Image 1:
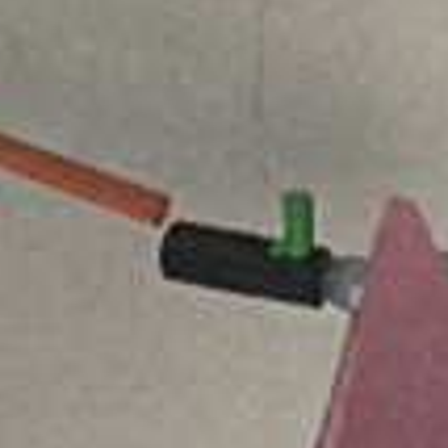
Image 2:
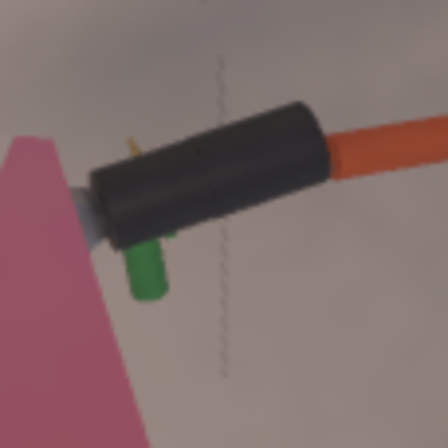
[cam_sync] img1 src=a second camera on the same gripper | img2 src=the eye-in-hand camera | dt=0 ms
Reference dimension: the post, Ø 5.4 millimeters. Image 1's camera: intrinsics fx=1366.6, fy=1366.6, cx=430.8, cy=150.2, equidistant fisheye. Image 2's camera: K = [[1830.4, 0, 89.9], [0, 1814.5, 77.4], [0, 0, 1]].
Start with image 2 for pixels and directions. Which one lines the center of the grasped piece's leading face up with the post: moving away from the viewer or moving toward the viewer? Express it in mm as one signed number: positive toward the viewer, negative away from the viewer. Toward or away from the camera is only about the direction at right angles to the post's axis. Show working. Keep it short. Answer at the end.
Image 2: leading end at (314, 140), post at (331, 157)
Image 1: leading end at (173, 250), post at (163, 211)
Let g be the gap along the axis, d the offset away from image 2's camera, and s the offset downward in image 2
s ≈ -2.2 mm
In image 2 it looks 1.5 mm out along the axis: 0.92 g + 0.38 d = 1.5
In image 1 it looks 5.1 mm across the axis (down is positive): -0.94 d - 0.33 s = 5.1
Solving: g = 3.6 mm, d = -4.7 mm
=> -4.7
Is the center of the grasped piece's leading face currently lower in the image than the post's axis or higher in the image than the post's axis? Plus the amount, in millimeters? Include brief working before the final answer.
Leading end at (314, 140), post at (331, 157)
Gap along the axis ≈ 3.5 mm
Pushed straight on, it lands at (343, 135)
Its miss has a component of 19.5 px toward the top of the picture
Scale that way ≈ 8.85 px/mm
Offset = 19.5 / 8.85 = 2.2 mm
=> 2.2 mm higher
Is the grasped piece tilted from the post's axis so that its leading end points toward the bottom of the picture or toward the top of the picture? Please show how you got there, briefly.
Leading end at (314, 140)
20 mm back along its center line: (145, 197)
If it were straight, that would be at (143, 169)
The difference has a component of 27.9 px toward the bottom of the picture
At about 9.18 px/mm, that's 27.9 / 9.18 = 3.0 mm
Its back end leans asin(3.0 / 20) = 9° that way, so its leading end points toward the top of the picture
=> Up
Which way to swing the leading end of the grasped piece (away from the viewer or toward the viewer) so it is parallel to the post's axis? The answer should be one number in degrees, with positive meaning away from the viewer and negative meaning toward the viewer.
6
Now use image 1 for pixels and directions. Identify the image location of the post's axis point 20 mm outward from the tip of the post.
(279, 254)
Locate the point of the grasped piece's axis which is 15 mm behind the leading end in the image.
(260, 266)
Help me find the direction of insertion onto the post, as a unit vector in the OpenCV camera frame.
[-0.93, -0.31, 0.20]
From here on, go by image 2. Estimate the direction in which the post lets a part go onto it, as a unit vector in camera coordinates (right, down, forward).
[0.95, -0.15, 0.27]
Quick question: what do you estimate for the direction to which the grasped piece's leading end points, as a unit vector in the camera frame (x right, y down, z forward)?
[0.94, -0.30, 0.16]
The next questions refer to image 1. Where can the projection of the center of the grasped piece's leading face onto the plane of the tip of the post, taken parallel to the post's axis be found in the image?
(153, 242)
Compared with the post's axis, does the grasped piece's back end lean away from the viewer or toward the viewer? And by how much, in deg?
6° toward
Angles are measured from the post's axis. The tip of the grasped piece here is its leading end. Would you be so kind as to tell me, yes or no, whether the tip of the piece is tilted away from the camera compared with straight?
Yes
